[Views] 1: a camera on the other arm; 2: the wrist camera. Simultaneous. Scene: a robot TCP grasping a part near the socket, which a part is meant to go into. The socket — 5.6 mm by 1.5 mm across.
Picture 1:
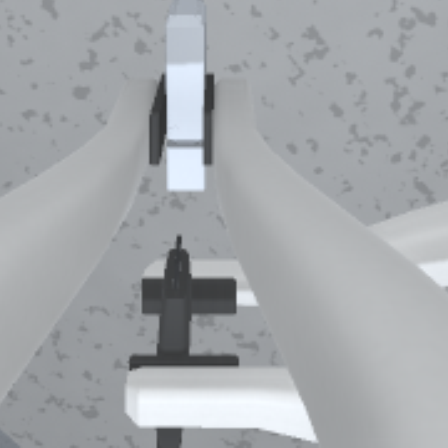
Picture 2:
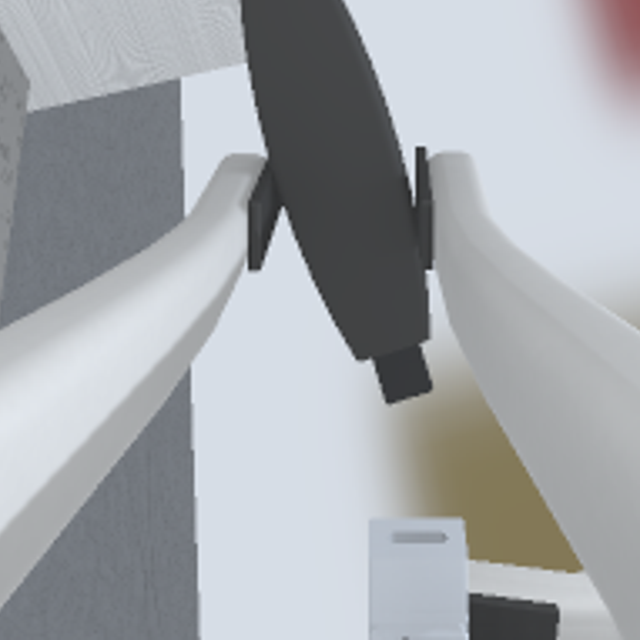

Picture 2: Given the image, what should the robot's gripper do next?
Tilt the part's tail end 17° right and 3° towards the camera, pivoting on its tip. Move the part 0.6 mm right and 1.5 mm towards the camera. Then push it straight in.
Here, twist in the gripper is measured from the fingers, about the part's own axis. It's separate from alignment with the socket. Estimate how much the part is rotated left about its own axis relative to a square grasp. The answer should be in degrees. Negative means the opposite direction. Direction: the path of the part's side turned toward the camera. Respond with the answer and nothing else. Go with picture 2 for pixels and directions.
1
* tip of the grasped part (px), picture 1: (178, 249)
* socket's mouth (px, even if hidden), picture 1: (187, 170)
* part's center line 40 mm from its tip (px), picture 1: (171, 408)
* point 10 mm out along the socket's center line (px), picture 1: (188, 236)
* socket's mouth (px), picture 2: (417, 537)
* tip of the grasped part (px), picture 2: (409, 396)
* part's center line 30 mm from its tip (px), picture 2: (318, 96)
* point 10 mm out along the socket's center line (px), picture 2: (416, 432)
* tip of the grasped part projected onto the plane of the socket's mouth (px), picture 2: (411, 526)
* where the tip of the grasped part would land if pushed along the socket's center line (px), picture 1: (177, 168)
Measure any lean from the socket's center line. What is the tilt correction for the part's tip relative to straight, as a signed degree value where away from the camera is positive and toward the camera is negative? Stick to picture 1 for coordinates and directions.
+17°
